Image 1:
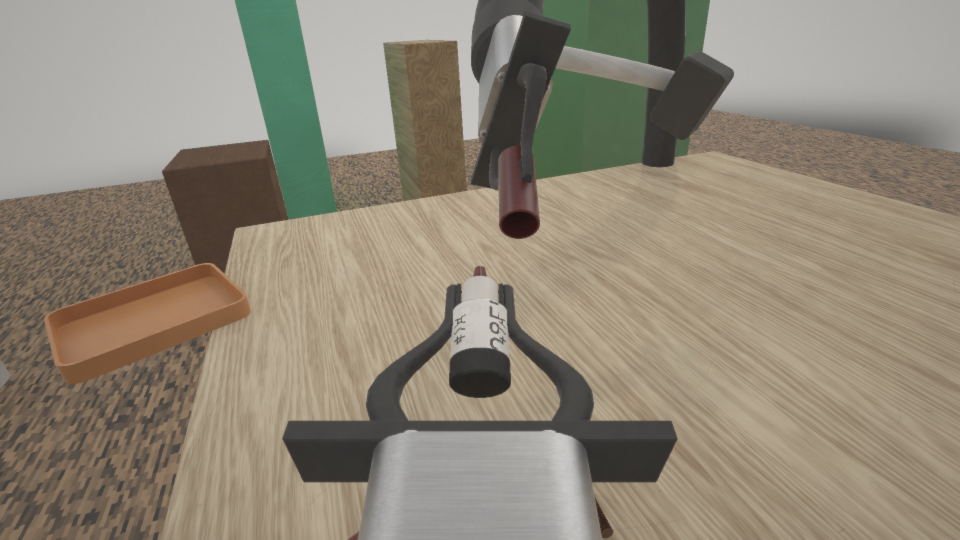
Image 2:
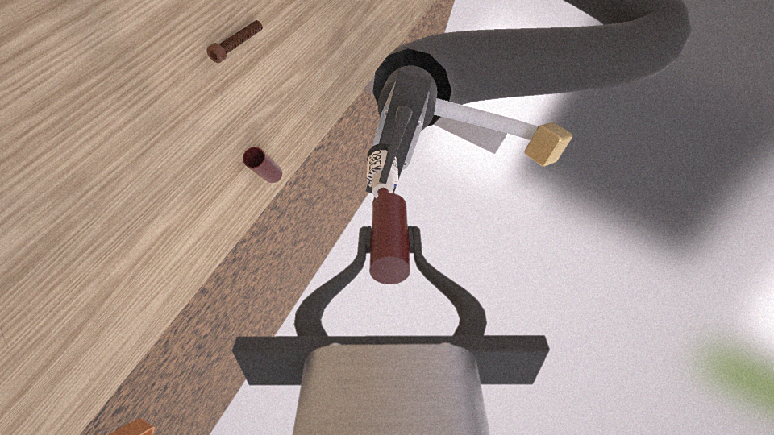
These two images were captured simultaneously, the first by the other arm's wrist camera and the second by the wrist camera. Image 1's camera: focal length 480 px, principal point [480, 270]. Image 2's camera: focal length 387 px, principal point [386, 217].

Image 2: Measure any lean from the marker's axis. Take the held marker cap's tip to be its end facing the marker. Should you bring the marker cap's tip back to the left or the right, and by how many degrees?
The left, 2°

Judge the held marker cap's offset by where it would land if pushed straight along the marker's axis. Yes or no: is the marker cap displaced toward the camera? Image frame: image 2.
Yes

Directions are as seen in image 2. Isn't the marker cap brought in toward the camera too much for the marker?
Yes
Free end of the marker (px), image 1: [480, 269]
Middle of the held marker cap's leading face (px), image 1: [519, 225]
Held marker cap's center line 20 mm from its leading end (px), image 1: [517, 193]
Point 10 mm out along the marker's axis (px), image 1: [480, 249]
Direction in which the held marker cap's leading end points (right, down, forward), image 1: [-0.02, 0.76, -0.65]
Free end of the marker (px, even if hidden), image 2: [383, 200]
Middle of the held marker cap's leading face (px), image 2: [389, 206]
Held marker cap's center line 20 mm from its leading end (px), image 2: [389, 233]
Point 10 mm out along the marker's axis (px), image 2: [383, 211]
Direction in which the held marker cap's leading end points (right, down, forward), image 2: [0.00, -0.64, 0.77]
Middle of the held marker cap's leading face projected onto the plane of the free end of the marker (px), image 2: [388, 177]
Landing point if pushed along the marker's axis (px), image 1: [522, 271]

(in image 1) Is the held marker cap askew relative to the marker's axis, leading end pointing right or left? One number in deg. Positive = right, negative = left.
-1
